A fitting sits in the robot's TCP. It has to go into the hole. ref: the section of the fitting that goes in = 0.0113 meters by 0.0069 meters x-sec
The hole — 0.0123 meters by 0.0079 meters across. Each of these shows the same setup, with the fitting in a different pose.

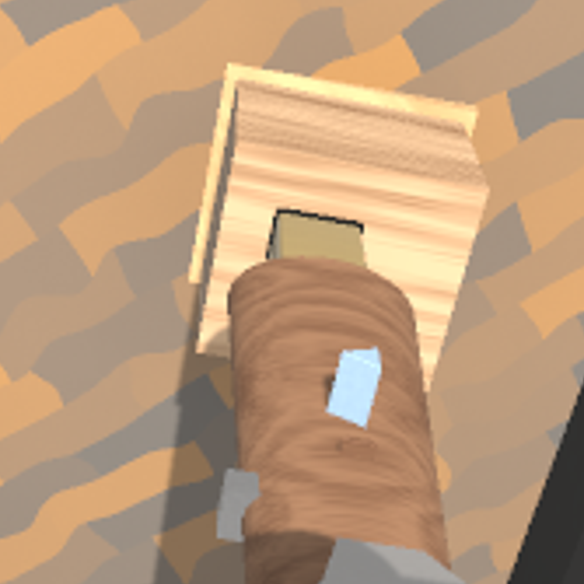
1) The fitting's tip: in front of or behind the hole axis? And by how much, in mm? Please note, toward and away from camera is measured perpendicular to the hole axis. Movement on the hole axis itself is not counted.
0.0 mm
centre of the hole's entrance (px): [314, 242]
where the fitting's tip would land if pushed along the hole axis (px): [314, 242]

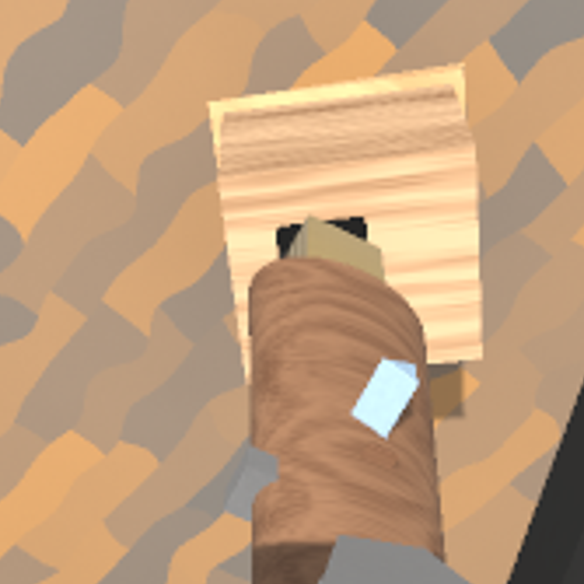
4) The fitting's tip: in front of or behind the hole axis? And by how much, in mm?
behind, 0.2 mm
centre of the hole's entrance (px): [322, 248]
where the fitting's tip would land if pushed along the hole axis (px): [333, 248]

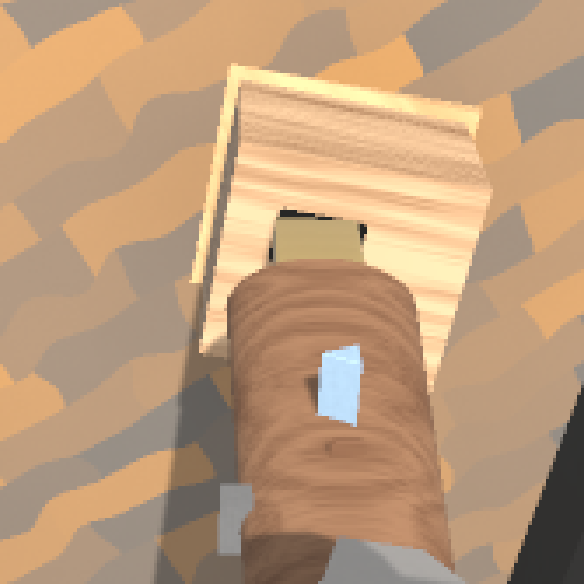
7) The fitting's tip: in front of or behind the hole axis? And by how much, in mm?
in front, 0.2 mm
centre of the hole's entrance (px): [317, 243]
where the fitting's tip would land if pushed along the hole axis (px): [314, 242]

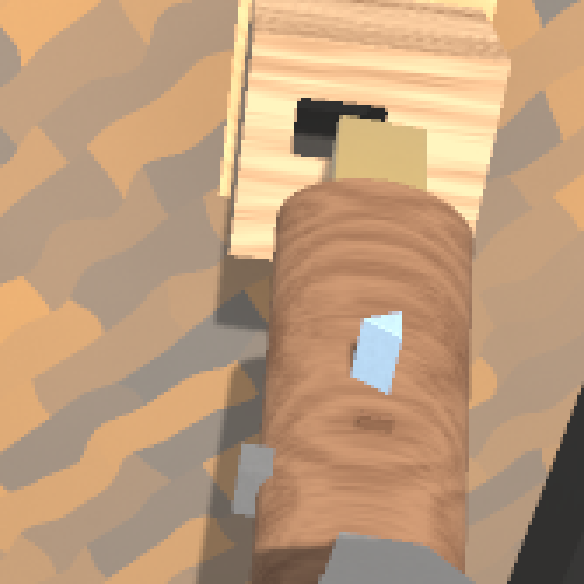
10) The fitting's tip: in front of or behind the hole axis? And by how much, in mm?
in front, 0.6 mm
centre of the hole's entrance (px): [339, 131]
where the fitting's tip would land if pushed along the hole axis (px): [372, 119]

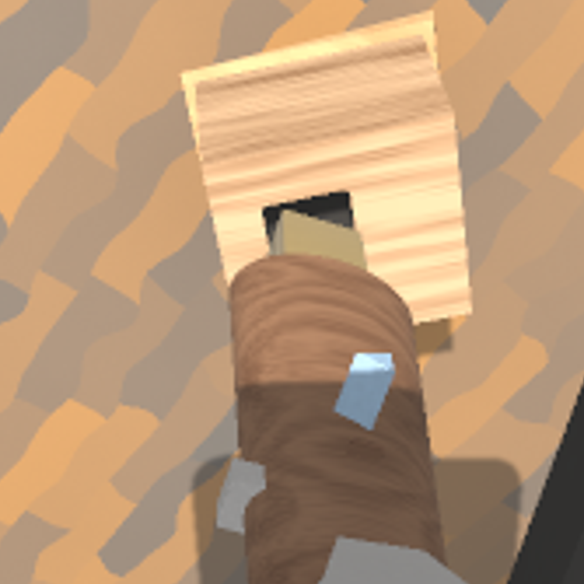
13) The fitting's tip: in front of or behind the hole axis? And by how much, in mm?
in front, 0.2 mm
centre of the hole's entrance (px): [309, 223]
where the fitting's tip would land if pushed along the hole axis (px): [310, 222]

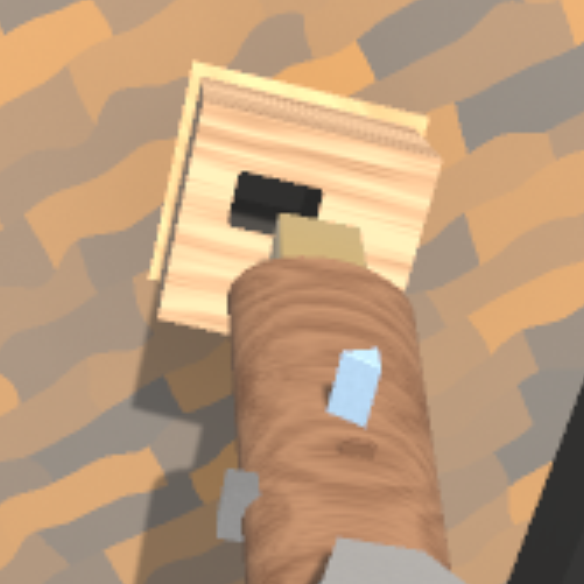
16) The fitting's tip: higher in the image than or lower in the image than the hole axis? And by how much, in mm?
lower, 2.7 mm
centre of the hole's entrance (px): [275, 207]
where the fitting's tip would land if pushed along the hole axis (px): [309, 226]

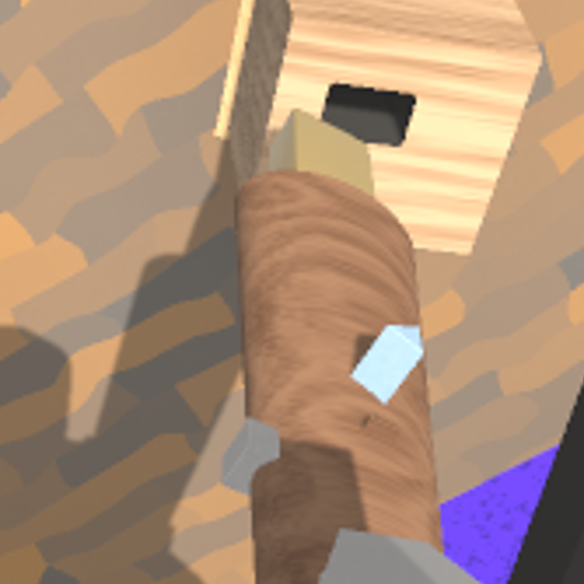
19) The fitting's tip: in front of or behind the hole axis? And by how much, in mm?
in front, 3.6 mm
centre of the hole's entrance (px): [366, 115]
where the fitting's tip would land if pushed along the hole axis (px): [309, 109]

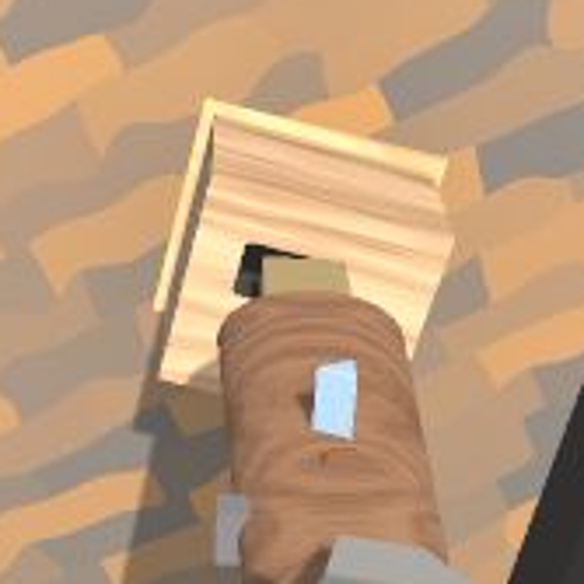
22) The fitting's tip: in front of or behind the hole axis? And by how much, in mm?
behind, 0.6 mm
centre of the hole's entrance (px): [281, 278]
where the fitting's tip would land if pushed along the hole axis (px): [301, 280]
